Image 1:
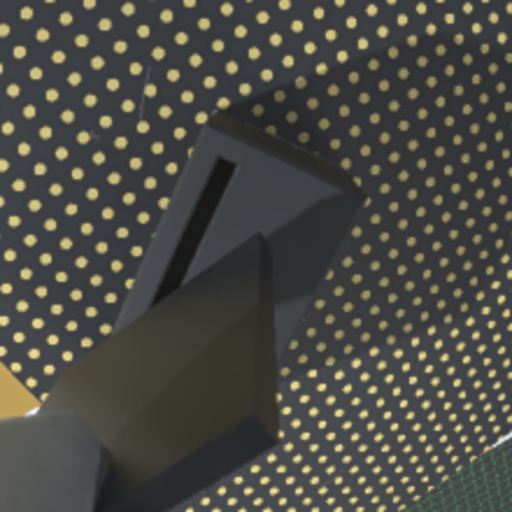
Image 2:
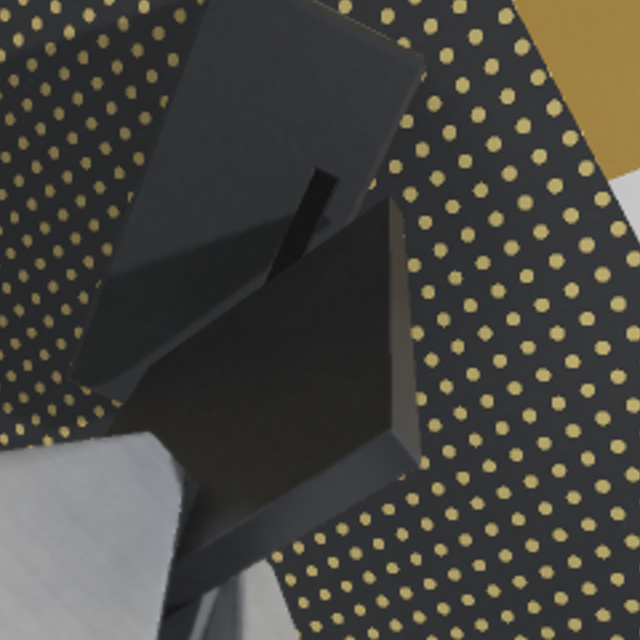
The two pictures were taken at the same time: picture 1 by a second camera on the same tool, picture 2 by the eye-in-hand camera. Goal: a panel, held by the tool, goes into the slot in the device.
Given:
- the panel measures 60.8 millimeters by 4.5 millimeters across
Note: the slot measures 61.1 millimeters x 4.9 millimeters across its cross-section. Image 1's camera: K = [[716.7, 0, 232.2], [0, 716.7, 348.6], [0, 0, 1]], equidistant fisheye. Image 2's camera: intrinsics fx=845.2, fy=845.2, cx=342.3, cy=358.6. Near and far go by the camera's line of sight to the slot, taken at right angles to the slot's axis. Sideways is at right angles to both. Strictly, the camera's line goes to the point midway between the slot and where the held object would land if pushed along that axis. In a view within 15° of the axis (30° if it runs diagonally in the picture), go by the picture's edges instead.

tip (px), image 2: (270, 293)
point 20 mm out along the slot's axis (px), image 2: (254, 337)
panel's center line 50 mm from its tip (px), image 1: (122, 401)
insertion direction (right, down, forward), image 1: [0.04, -0.37, 0.93]
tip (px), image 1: (161, 312)
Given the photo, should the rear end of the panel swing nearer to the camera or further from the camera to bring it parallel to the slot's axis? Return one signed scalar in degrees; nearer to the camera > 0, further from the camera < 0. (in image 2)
0.7
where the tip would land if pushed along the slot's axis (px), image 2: (278, 274)
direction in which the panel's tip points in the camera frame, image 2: [0.05, -0.39, 0.92]
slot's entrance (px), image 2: (267, 304)
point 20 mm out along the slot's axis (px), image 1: (166, 294)
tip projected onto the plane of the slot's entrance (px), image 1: (168, 295)
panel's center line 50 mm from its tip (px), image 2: (226, 404)
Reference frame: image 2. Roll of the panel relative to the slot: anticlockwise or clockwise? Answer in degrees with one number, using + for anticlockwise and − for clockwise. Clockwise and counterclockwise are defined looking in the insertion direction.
-28.7
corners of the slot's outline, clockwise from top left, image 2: (315, 169), (337, 180), (225, 422), (205, 414)
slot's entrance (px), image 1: (177, 270)
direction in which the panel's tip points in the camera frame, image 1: [0.04, -0.36, 0.93]
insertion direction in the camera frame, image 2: [0.05, -0.38, 0.92]
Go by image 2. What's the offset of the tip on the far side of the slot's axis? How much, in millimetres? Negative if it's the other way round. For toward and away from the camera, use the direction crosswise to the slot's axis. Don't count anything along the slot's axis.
-7
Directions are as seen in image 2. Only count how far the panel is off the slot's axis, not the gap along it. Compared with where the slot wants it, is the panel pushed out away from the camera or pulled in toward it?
Pulled in
